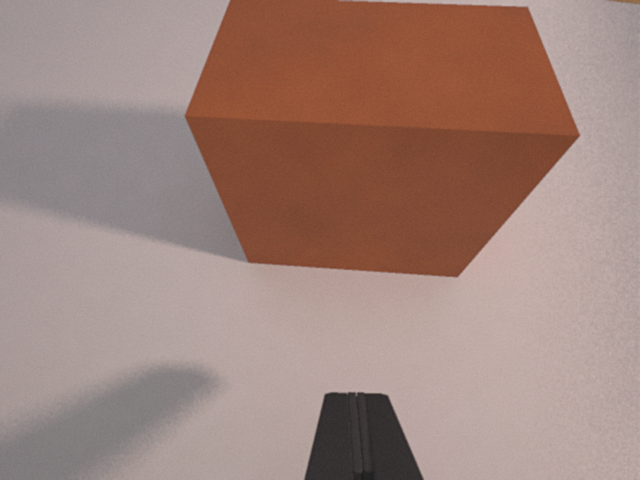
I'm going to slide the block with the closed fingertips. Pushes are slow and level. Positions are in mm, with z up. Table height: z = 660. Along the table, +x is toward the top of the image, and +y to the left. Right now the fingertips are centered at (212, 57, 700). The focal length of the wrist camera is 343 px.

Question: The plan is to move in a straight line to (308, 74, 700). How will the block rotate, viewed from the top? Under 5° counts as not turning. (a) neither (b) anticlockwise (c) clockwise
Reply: c

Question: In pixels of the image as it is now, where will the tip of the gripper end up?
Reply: (306, 164)
